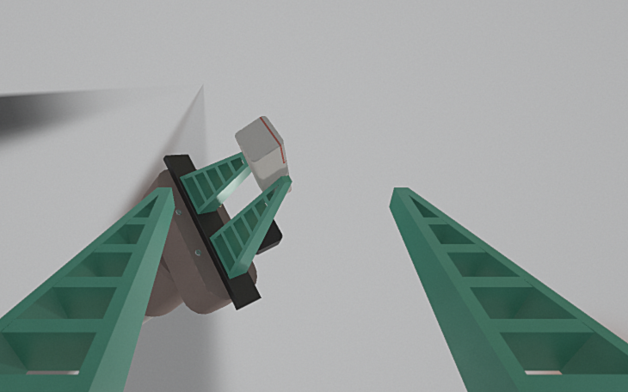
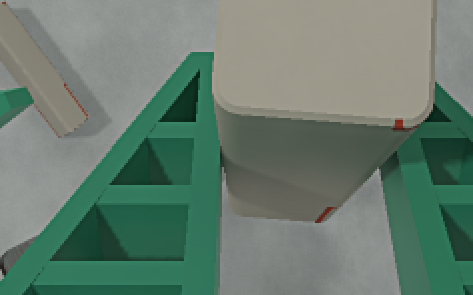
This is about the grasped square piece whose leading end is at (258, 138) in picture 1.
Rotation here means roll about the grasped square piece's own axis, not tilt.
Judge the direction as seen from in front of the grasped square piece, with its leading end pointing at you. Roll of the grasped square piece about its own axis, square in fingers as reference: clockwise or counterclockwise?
Counterclockwise
